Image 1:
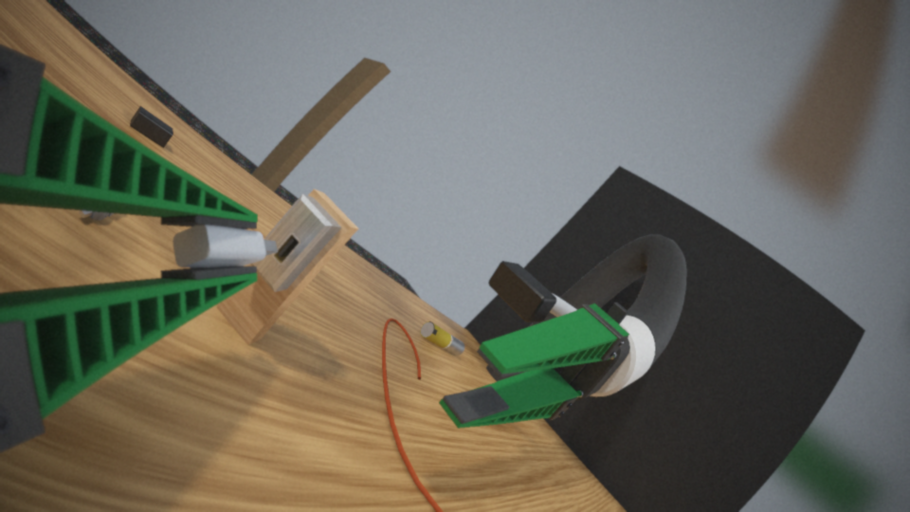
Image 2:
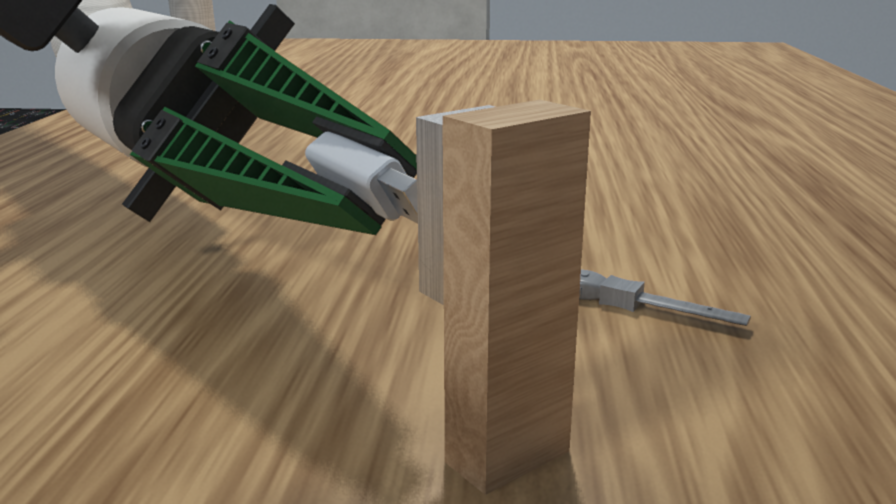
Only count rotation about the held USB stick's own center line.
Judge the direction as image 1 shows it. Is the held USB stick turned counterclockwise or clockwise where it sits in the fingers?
counterclockwise
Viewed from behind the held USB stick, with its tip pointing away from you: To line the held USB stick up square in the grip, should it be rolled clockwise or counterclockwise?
clockwise
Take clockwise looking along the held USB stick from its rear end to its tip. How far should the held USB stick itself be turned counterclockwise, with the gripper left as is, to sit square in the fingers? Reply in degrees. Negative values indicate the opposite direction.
-15.1
